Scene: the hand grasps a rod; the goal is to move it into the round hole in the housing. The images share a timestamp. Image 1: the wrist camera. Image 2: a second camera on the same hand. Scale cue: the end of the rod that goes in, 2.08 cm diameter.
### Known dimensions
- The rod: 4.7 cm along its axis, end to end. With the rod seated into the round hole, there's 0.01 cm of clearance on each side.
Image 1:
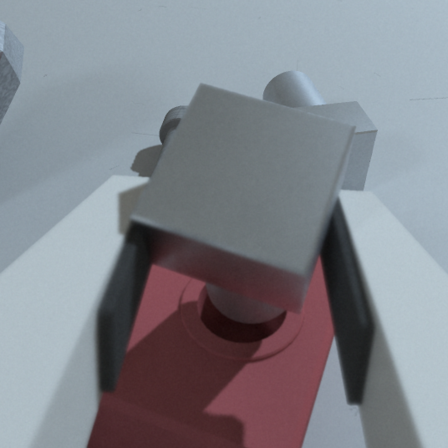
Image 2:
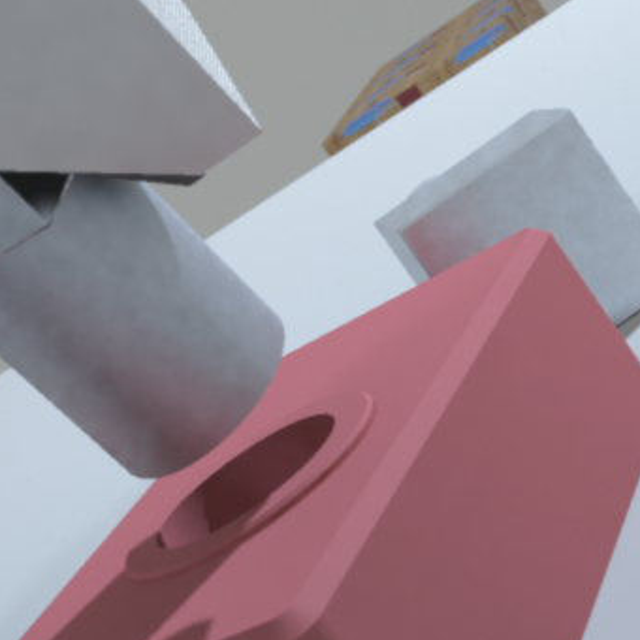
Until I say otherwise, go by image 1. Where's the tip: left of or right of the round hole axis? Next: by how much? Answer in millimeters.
1.6 mm right
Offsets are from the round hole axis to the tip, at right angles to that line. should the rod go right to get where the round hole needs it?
no
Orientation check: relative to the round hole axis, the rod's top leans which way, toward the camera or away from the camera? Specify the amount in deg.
19° toward
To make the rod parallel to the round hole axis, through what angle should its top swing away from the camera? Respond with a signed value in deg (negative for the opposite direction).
+19
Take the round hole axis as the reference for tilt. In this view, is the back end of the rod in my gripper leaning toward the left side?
Yes
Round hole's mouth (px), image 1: x=242, y=304
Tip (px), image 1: x=252, y=277
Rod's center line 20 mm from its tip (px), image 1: x=250, y=239
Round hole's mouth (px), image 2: x=244, y=479
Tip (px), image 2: x=200, y=391
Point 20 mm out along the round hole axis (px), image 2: x=124, y=312
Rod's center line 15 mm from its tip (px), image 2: x=94, y=290
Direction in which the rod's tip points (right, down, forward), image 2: [0.67, 0.66, 0.34]
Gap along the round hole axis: 9.6 mm
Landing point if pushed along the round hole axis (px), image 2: x=258, y=471
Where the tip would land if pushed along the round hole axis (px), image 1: x=249, y=304
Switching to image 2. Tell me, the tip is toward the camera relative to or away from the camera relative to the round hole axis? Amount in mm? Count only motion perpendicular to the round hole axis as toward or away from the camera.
0.5 mm toward
